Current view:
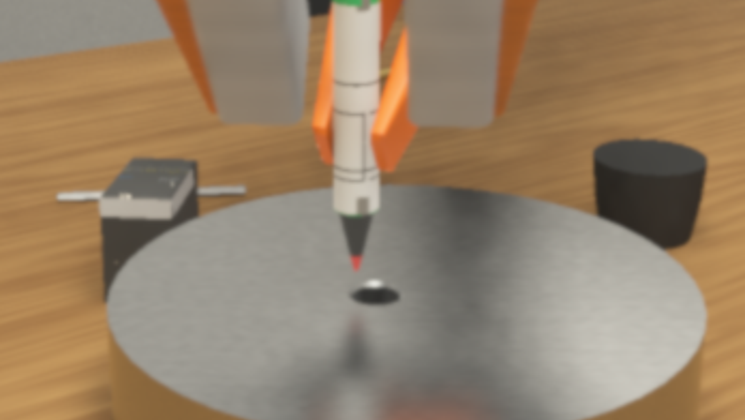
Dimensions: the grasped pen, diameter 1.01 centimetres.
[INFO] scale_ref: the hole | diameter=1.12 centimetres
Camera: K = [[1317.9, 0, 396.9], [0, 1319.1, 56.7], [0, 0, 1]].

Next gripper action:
Move the grasped pen 4.5 mm right and 1.0 mm toward the camera. Then guide it straight in.
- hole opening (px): (375, 293)
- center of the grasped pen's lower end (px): (356, 269)
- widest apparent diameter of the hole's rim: 49 px
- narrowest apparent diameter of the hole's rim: 21 px
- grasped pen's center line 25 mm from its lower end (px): (356, 165)
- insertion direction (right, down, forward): [-0.01, 0.97, 0.25]
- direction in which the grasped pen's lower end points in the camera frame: [-0.01, 0.97, 0.25]
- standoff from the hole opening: 5.3 mm
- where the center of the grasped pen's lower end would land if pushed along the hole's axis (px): (356, 291)
